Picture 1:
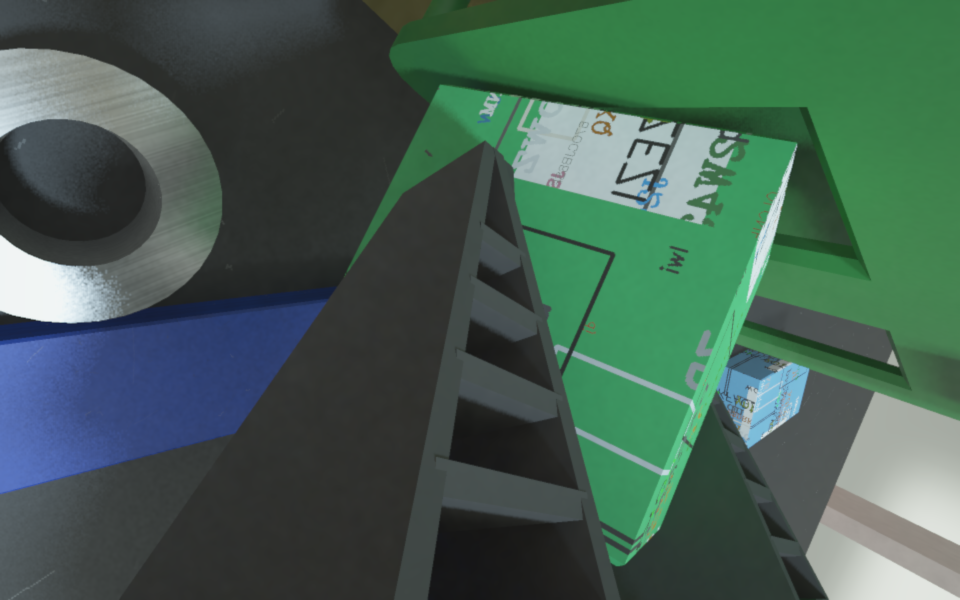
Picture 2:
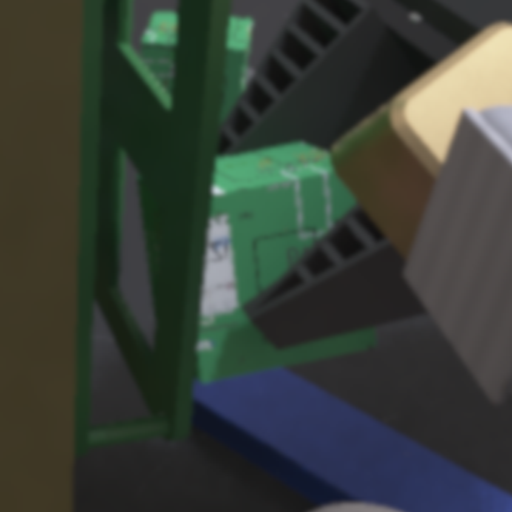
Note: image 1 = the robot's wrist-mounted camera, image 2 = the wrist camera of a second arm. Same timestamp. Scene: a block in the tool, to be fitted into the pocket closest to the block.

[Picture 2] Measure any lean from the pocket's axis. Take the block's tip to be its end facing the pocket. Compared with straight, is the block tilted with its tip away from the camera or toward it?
It's tilted with its tip away from the camera.
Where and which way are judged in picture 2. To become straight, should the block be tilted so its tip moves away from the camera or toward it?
It should be tilted so its tip moves toward the camera.
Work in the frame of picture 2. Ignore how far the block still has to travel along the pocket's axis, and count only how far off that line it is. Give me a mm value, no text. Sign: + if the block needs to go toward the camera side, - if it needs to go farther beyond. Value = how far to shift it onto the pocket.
-4.0
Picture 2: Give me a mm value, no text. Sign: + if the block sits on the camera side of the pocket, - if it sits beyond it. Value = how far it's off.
4.0
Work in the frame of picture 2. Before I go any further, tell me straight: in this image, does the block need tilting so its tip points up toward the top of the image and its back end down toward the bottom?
Yes
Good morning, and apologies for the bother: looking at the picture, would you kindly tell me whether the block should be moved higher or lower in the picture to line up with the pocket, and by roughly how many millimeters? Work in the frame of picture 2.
Higher, by 6.1 mm
